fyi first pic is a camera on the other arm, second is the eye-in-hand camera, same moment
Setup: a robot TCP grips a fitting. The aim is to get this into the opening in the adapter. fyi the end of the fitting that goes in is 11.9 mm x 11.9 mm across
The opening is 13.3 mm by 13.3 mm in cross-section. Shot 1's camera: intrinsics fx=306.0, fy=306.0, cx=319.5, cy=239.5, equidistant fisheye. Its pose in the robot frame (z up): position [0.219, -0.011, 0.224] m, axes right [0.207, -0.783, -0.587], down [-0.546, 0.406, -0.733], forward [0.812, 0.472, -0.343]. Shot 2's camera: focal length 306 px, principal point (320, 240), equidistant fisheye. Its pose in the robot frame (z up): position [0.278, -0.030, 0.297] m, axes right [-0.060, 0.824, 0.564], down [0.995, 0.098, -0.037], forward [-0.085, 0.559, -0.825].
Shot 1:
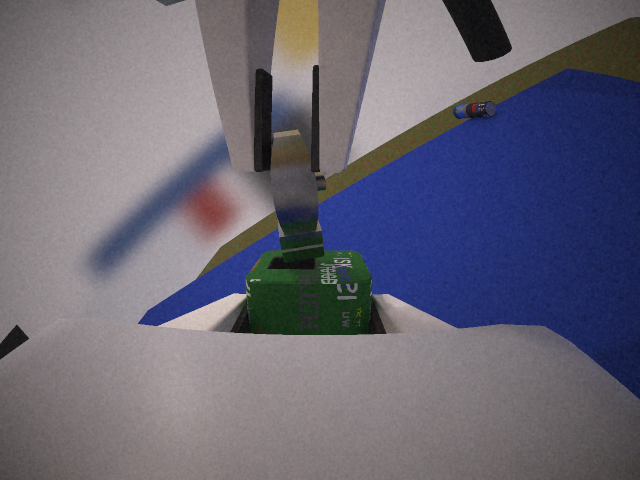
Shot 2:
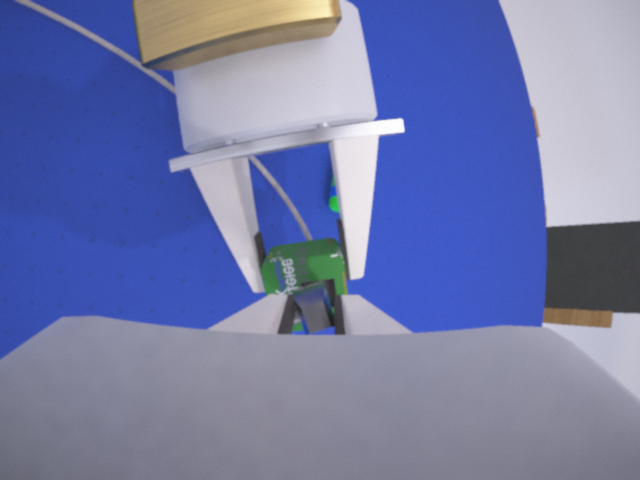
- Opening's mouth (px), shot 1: (292, 262)
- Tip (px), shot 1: (302, 249)
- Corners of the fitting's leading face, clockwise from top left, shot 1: (282, 243), (317, 238), (323, 256), (284, 262)
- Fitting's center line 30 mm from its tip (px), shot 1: (288, 152)
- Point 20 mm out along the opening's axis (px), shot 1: (291, 197)
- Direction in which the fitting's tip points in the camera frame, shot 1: [0.09, 0.86, 0.50]
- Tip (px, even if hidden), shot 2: (312, 298)
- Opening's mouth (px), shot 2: (319, 295)
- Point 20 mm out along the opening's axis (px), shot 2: (320, 320)
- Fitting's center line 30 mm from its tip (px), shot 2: (315, 313)
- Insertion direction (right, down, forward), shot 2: [-0.02, -0.29, 0.96]
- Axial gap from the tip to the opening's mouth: 4 mm
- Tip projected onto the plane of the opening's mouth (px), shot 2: (312, 293)
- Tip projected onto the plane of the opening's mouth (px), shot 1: (302, 263)
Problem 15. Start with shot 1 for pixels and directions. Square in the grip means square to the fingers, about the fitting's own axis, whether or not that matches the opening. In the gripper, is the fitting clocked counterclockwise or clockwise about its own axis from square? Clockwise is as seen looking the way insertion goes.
Counterclockwise
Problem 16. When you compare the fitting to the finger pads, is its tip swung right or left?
Right
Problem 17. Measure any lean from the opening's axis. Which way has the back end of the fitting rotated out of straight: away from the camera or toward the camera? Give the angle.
Toward the camera, 18°
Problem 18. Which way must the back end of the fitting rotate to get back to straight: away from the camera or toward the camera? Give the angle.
Away from the camera, 18°
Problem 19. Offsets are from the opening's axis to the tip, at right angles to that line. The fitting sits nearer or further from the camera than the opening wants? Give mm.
Nearer, 2 mm.
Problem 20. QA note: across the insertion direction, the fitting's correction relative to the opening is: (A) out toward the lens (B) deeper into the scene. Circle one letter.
B
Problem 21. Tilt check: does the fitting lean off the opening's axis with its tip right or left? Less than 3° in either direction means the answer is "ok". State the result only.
Right
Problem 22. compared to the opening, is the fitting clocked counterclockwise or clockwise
counterclockwise
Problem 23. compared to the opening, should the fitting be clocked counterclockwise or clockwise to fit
clockwise
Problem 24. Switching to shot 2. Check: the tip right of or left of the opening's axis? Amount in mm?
Left, 3 mm
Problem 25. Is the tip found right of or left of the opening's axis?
Left
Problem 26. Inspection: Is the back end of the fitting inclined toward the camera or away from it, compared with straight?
The back end is inclined 19° toward the camera.
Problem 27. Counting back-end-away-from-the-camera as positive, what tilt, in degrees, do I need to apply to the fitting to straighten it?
19 degrees
